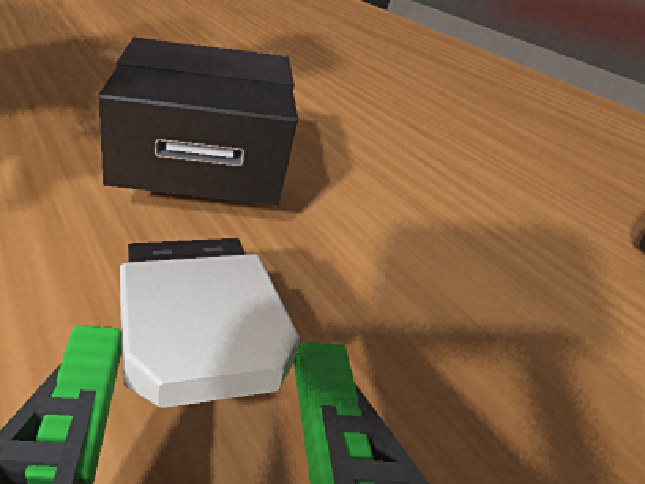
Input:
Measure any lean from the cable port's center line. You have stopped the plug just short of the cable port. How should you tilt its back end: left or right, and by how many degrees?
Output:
Left, 14°
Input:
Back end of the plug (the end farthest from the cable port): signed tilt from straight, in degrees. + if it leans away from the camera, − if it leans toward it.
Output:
-11°
